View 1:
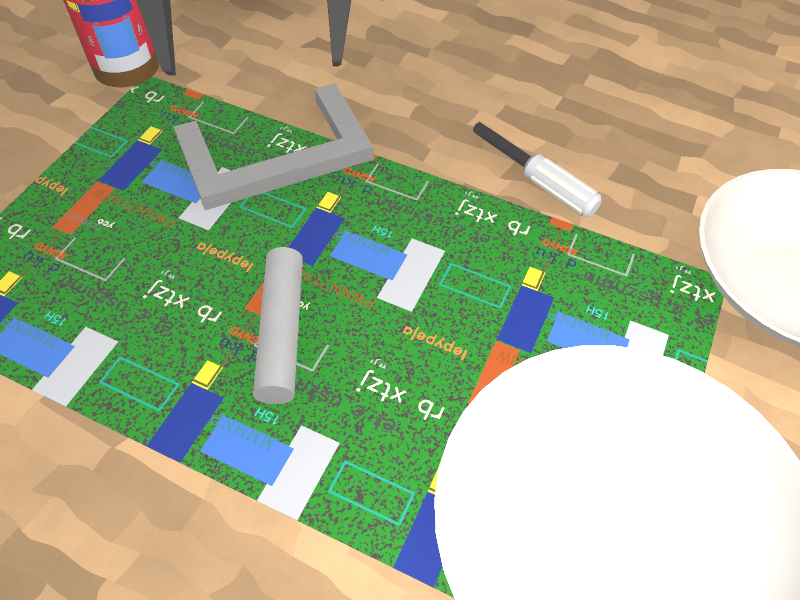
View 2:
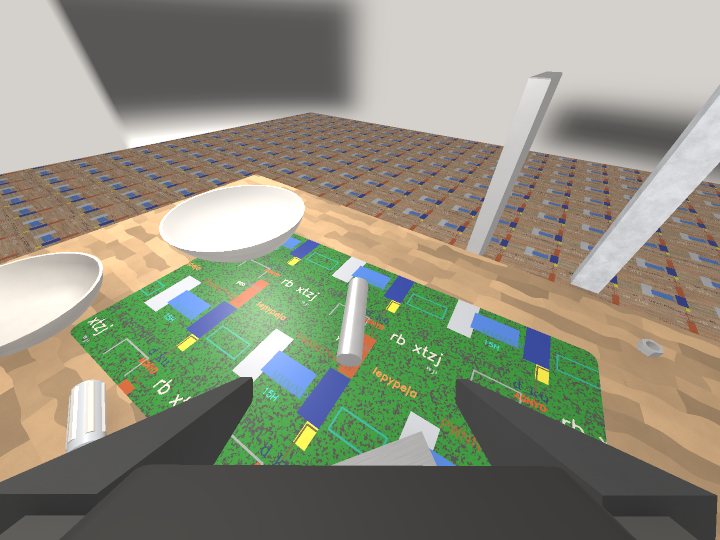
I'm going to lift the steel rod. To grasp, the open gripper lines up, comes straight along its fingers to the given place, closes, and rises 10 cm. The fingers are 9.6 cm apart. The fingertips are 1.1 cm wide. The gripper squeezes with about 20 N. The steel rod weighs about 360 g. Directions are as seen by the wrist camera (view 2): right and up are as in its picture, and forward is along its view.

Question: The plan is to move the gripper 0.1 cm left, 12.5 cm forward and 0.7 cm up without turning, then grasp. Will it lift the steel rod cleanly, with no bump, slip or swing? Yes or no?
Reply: No

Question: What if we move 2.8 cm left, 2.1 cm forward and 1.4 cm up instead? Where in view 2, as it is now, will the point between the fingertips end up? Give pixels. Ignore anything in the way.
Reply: (304, 346)

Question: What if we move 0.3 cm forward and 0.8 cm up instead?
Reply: (354, 368)

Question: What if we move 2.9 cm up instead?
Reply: (354, 327)

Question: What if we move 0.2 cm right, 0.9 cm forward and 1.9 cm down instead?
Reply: (359, 418)
